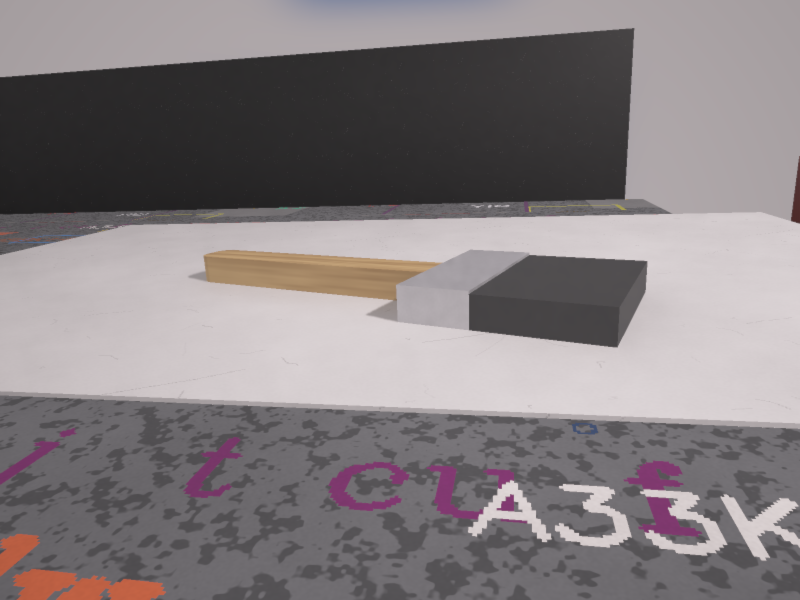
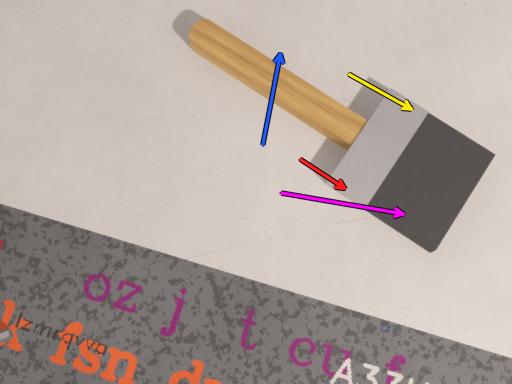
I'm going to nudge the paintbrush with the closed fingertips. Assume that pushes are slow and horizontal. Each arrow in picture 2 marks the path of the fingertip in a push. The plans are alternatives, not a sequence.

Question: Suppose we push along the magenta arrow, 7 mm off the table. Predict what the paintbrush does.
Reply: It slides, and turns counterclockwise by about 10° (seen from above).

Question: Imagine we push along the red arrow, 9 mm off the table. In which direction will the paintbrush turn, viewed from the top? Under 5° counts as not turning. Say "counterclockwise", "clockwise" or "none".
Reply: counterclockwise

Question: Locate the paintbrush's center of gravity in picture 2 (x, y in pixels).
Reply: [362, 138]
